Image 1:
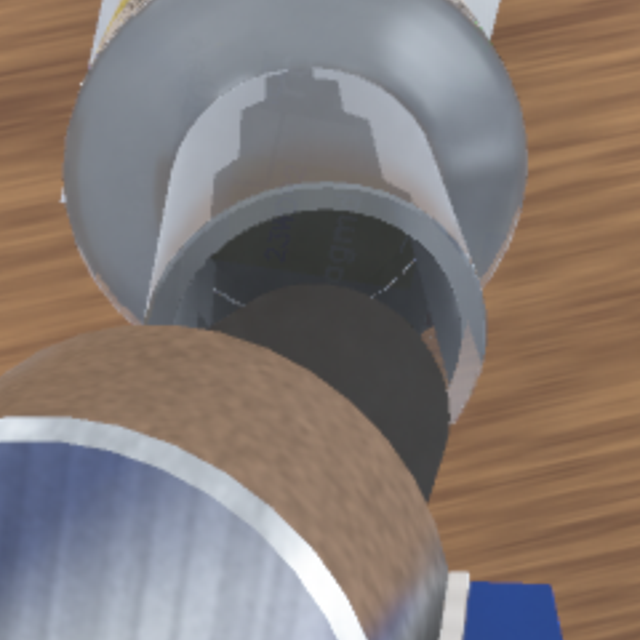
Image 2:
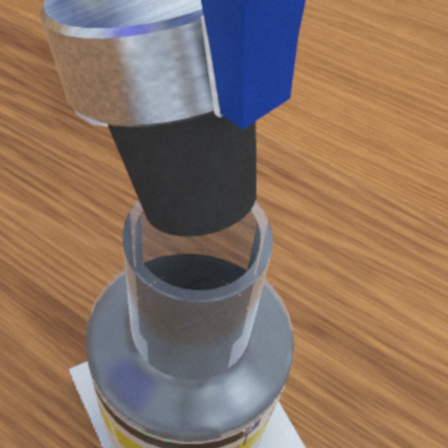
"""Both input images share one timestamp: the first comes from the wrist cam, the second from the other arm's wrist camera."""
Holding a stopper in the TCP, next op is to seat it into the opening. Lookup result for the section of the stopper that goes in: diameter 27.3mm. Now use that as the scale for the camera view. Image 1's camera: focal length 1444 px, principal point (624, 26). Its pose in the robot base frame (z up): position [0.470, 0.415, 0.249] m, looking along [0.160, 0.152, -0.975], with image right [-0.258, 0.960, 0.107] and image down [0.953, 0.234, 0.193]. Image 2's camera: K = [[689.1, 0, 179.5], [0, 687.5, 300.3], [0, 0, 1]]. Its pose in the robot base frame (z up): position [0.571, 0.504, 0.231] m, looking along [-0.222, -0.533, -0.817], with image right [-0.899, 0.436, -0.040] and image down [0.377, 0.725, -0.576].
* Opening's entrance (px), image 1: (319, 344)
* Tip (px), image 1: (324, 406)
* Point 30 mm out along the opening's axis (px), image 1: (334, 512)
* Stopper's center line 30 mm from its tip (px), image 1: (174, 597)
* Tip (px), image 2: (200, 200)
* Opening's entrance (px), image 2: (197, 235)
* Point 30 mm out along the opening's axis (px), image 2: (204, 142)
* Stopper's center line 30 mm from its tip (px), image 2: (170, 59)
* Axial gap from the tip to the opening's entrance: 12.6 mm
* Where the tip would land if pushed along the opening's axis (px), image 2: (197, 235)
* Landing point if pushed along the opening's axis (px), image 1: (319, 344)

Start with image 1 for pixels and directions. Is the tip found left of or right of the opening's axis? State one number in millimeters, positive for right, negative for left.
0.0

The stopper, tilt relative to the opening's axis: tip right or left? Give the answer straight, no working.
Right

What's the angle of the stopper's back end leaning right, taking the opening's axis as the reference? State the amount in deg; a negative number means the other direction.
-21.6

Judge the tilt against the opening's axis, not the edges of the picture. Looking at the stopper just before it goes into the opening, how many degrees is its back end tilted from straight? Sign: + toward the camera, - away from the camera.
+3.9°

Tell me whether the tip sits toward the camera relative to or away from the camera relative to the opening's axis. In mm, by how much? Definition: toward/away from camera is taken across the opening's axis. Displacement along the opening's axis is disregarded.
0.0 mm

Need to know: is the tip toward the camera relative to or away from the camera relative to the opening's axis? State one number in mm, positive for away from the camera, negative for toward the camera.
0.0

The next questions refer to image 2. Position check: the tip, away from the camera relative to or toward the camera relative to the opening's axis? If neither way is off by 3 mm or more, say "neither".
neither
